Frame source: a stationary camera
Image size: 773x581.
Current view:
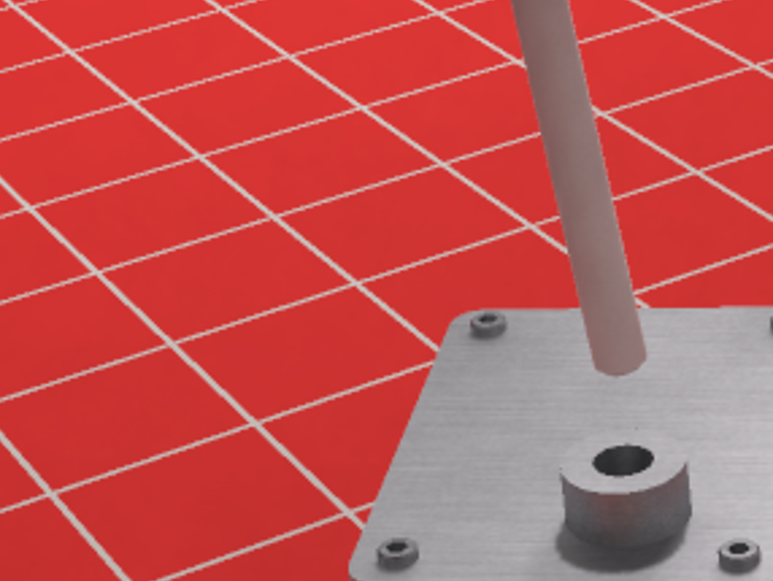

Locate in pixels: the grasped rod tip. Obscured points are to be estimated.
(621, 366)
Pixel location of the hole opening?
(623, 460)
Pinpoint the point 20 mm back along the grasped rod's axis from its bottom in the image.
(585, 206)
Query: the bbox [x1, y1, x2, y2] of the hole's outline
[592, 445, 653, 476]
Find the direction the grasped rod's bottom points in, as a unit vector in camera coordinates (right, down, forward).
[0.21, 0.94, 0.27]
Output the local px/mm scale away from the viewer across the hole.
4.4
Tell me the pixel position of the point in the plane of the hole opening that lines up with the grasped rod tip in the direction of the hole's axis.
(632, 471)
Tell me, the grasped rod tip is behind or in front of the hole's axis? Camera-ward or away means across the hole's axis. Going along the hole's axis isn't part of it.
in front
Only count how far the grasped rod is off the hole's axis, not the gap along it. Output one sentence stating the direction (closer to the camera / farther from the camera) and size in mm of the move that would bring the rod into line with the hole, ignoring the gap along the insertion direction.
Move it 2.7 mm farther from the camera.
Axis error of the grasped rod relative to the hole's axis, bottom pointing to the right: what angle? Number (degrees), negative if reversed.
6
